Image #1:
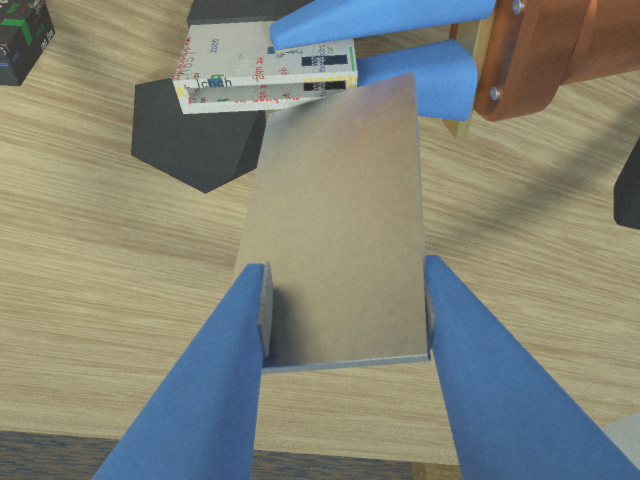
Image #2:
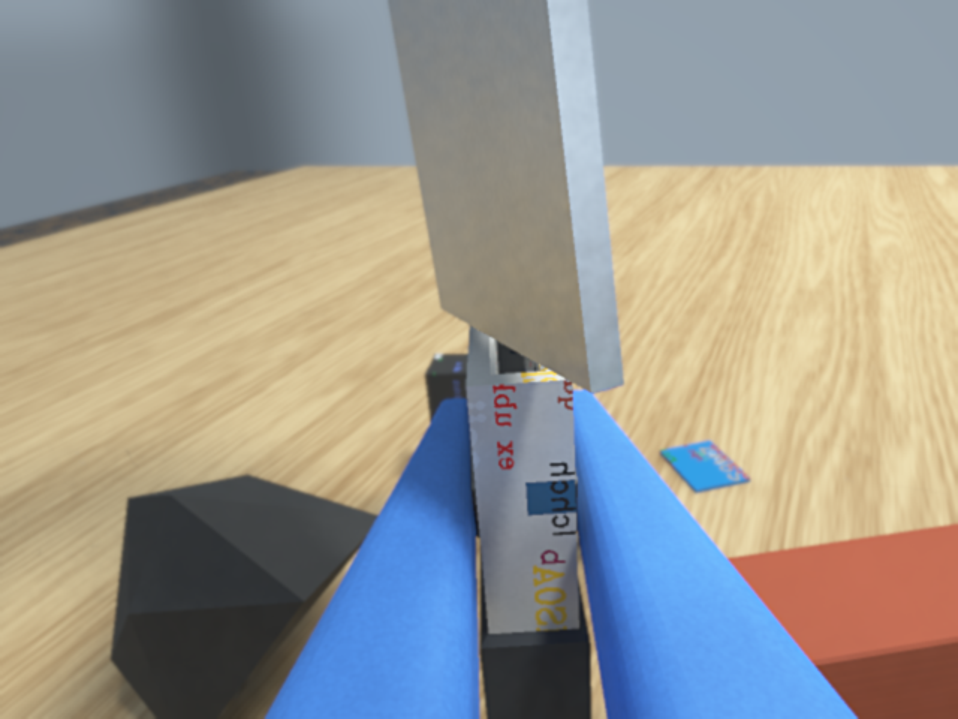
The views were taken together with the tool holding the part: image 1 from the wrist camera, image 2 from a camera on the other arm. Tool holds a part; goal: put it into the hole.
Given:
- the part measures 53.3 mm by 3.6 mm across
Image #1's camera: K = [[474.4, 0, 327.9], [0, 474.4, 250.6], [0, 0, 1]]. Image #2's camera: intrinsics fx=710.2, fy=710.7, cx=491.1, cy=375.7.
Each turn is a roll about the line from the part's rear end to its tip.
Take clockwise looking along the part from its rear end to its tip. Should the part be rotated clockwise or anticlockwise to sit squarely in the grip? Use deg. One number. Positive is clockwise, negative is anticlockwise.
20.0

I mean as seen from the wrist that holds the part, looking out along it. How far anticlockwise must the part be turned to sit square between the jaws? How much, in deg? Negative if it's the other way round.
-20.0
